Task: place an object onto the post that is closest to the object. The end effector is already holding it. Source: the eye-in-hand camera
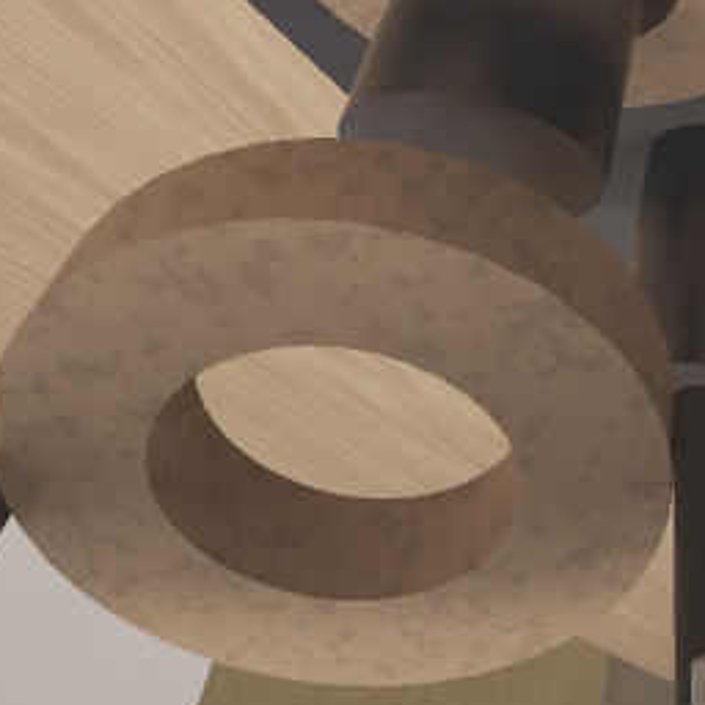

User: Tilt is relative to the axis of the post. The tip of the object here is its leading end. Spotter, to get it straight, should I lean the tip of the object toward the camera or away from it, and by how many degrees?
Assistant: Toward the camera, 25°
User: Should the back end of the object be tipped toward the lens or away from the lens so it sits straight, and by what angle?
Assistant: Away from the lens, 25°
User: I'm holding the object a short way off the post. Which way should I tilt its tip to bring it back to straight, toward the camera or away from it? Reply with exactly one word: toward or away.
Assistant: toward
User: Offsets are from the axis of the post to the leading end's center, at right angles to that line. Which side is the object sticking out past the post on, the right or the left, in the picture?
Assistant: left
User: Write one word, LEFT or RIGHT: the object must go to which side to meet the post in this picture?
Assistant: RIGHT
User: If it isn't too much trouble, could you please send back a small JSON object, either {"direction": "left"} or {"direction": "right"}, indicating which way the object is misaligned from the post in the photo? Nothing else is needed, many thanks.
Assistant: {"direction": "left"}
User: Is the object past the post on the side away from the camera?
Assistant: Yes
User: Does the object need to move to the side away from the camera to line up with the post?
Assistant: No
